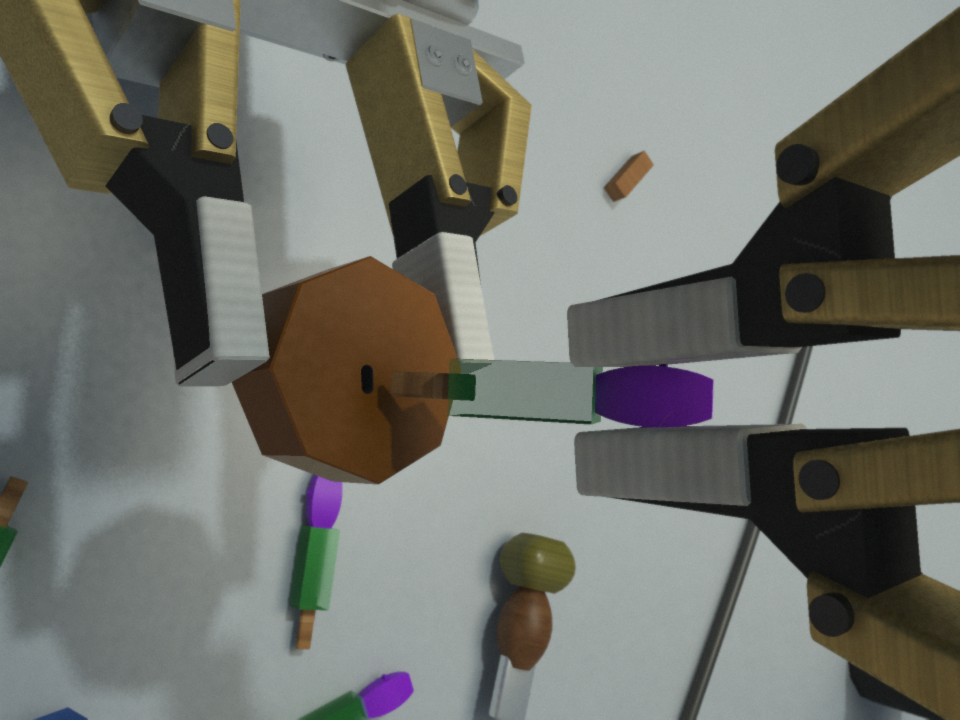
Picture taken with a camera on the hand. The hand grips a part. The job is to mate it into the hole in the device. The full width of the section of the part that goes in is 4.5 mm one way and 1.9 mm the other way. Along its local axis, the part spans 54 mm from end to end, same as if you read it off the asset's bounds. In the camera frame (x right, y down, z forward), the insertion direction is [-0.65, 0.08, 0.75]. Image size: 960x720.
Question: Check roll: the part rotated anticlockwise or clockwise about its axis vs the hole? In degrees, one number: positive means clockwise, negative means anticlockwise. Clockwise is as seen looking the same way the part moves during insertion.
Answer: 0

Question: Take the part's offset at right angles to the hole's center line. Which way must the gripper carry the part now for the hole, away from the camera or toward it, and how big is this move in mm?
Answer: Toward the camera, 3 mm.

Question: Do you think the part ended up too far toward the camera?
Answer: No

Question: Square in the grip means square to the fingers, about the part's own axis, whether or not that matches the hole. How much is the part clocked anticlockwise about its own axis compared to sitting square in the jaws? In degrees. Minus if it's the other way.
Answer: +2

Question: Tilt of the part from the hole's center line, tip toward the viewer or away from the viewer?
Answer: toward

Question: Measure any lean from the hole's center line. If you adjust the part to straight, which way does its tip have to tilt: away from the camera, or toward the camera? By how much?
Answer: Away from the camera, 29 degrees

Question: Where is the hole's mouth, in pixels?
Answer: [367, 379]

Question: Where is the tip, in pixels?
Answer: [393, 383]

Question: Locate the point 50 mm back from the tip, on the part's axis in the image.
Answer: [685, 397]

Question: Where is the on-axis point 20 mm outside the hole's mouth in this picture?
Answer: [437, 371]

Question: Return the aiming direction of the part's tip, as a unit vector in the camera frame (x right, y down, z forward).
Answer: [-0.94, -0.03, 0.33]

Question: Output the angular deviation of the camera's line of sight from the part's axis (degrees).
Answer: 65°

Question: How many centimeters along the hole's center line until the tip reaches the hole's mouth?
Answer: 0.4 cm

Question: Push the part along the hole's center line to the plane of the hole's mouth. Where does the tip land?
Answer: [381, 385]

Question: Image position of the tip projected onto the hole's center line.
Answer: [379, 378]
